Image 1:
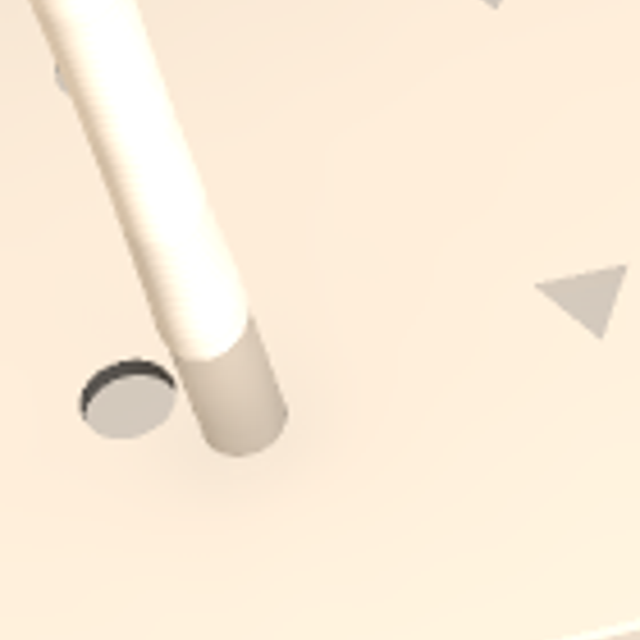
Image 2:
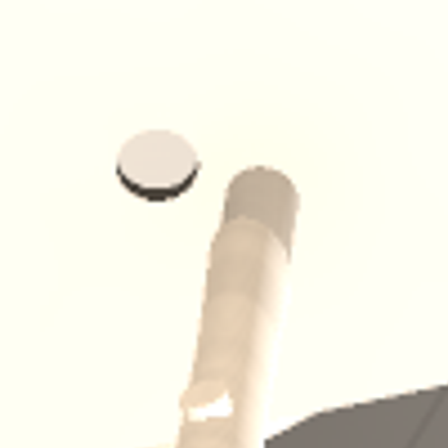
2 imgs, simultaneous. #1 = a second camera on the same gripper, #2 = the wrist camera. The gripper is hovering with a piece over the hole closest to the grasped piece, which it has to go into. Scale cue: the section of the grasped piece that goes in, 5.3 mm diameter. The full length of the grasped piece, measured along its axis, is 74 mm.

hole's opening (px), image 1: (128, 398)
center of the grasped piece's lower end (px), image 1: (246, 424)
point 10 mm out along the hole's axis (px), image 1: (100, 302)
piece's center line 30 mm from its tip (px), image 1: (111, 74)
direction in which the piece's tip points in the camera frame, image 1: [0.12, 0.73, 0.68]
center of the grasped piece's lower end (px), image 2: (262, 197)
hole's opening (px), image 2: (157, 165)
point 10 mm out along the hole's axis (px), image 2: (157, 240)
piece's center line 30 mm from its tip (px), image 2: (225, 422)
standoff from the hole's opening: 0.5 mm
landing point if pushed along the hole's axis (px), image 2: (261, 194)
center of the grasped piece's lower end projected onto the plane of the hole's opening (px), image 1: (247, 428)
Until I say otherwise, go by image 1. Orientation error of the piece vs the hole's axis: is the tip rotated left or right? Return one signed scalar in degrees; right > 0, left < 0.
5
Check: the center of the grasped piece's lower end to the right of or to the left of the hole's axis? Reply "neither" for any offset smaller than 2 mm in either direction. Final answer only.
right
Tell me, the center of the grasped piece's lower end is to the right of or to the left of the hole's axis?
right
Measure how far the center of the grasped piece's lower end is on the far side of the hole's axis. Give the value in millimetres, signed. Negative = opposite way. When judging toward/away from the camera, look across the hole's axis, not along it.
-4.7
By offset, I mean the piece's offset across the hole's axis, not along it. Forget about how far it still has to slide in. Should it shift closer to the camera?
No
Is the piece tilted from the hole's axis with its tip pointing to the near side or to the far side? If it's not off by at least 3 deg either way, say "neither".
near side
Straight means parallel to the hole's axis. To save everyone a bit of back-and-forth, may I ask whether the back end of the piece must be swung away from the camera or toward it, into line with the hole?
Toward
